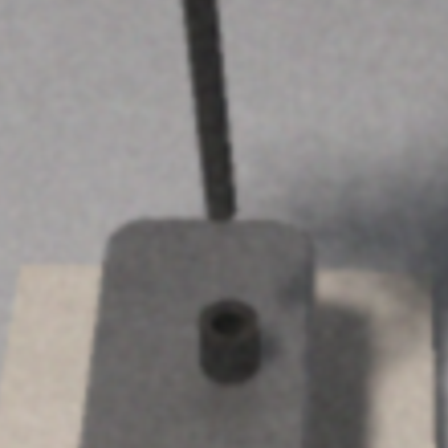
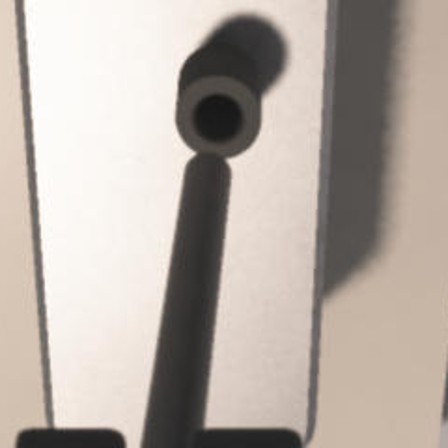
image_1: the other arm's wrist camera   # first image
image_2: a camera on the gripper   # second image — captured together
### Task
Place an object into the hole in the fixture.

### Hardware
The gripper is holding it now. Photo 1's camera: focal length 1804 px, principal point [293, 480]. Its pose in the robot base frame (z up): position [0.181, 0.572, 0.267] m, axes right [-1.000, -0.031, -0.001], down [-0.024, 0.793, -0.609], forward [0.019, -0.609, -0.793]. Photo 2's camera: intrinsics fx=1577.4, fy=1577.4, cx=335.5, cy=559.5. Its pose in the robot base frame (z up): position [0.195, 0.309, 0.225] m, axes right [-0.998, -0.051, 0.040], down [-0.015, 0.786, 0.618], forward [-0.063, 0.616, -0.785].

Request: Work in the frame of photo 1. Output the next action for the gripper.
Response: Swing the object's back end 2.3° right and 2.1° away from the camera, pivoting on its tip. Shift the object 3 mm toward the camera. Then guide it straight in.
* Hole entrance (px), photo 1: [228, 321]
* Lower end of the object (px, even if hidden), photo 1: [221, 213]
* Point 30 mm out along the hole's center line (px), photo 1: [222, 181]
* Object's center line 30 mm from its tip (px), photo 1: [205, 59]
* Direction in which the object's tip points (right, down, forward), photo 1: [0.04, 0.58, 0.82]
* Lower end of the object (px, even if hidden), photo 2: [208, 172]
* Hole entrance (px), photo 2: [218, 118]
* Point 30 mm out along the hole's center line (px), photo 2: [212, 243]
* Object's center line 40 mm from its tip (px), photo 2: [177, 401]
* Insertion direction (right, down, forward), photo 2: [-0.04, -0.62, 0.79]
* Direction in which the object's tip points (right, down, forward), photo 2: [0.00, -0.65, 0.76]
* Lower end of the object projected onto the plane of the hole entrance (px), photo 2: [212, 92]
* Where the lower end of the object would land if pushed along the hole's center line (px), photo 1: [225, 307]
